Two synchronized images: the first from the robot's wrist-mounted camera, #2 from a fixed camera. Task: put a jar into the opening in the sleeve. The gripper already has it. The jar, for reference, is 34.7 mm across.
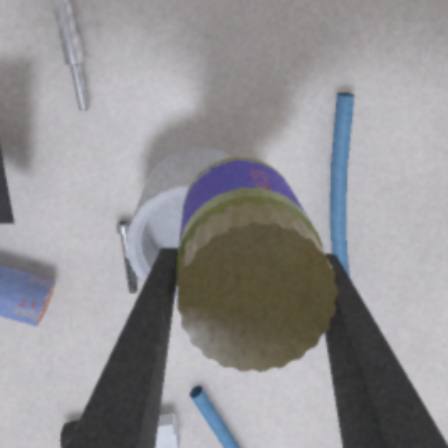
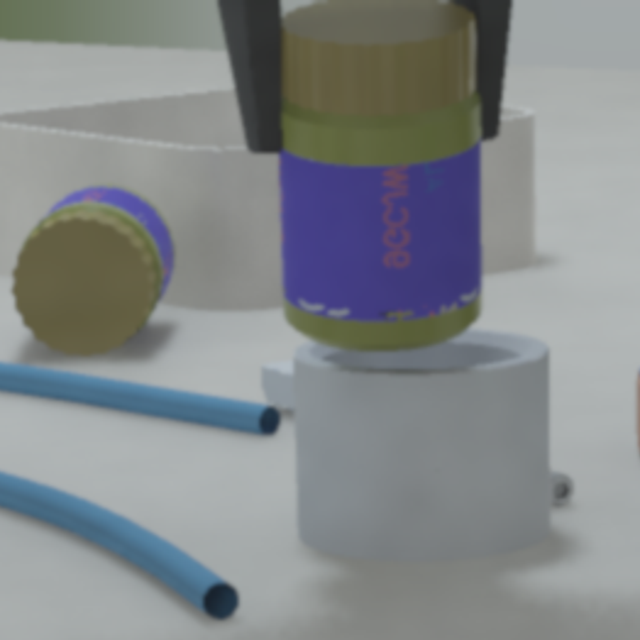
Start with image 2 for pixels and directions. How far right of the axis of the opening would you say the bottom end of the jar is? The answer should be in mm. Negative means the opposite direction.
-6.7

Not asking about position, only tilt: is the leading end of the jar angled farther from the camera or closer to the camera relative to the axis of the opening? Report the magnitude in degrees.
9.4° farther

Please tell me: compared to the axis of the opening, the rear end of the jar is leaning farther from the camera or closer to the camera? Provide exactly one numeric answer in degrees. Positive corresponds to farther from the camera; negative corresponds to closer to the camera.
-9.4

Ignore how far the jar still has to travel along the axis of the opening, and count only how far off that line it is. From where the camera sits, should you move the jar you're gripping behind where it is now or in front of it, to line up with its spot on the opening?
Behind

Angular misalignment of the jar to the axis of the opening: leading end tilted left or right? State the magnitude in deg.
0.0°

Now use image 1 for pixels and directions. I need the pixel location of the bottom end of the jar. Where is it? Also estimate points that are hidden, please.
(239, 209)

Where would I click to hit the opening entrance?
(194, 247)

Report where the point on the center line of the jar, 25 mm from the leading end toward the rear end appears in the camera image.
(246, 242)

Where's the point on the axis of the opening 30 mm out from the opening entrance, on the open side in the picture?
(187, 307)

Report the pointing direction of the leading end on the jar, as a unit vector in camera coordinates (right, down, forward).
[-0.08, -0.16, 0.98]

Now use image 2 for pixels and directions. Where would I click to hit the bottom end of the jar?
(382, 322)

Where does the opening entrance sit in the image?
(421, 348)

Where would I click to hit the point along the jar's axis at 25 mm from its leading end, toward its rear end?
(380, 183)

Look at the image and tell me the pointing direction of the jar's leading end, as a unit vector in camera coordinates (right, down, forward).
[0.02, 0.90, 0.43]

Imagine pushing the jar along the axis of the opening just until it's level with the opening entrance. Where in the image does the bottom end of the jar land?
(383, 373)

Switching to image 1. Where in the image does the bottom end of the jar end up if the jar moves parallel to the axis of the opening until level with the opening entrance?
(238, 196)

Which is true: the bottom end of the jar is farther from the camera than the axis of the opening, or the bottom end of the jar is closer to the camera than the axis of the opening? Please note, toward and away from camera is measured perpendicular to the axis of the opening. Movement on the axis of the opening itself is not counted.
Closer

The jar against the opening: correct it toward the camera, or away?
away

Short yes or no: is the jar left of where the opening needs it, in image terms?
No

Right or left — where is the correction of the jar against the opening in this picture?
Left
